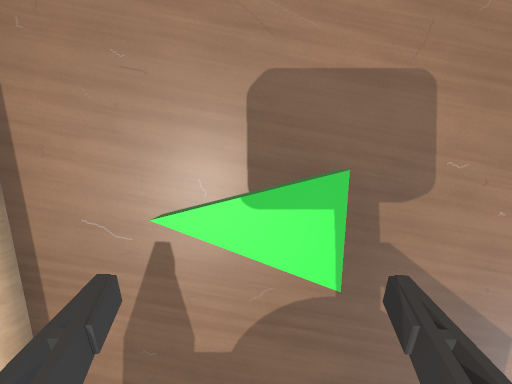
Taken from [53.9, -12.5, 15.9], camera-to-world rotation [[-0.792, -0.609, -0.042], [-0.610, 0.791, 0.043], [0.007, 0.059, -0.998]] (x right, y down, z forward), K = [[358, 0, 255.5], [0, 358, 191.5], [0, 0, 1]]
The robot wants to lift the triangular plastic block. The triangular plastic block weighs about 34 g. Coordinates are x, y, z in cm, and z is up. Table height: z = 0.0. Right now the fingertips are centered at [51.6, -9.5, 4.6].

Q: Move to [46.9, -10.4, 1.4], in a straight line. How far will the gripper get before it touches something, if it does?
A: All the way

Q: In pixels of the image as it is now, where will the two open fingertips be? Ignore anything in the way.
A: [254, 312] and [459, 313]
